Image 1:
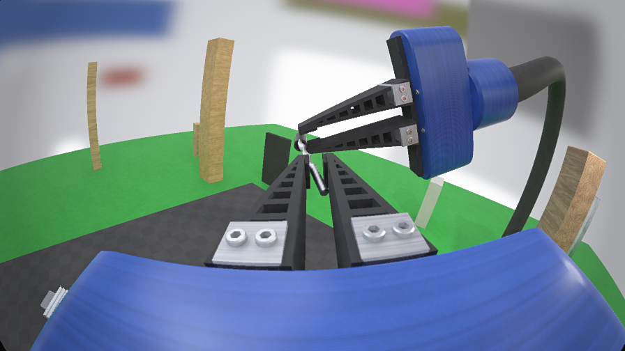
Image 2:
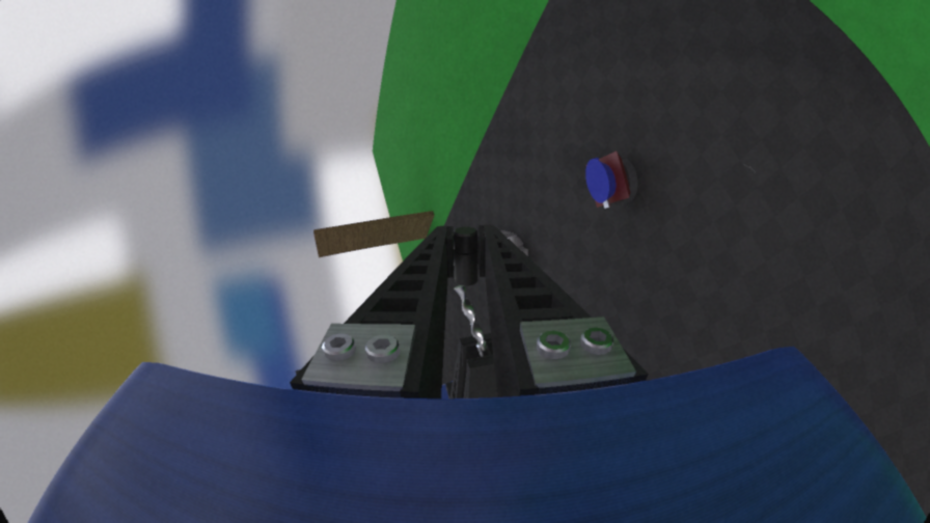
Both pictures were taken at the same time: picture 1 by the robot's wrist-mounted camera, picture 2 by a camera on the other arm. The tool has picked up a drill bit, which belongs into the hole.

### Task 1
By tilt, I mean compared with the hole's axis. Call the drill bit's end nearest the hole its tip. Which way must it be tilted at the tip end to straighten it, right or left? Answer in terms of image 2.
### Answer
right

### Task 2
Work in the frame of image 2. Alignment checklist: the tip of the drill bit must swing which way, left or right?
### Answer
right

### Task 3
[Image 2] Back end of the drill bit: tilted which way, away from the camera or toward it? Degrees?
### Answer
Toward the camera, 10°

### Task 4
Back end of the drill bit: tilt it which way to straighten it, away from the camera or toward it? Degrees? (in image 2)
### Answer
Away from the camera, 10°

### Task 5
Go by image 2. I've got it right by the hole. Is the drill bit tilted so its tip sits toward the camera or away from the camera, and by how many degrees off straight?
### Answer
Tip away from the camera, 10°

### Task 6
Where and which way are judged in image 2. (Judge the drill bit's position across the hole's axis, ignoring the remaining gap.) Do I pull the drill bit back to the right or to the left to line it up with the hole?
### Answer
right

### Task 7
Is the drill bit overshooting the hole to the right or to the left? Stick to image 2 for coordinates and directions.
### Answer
left
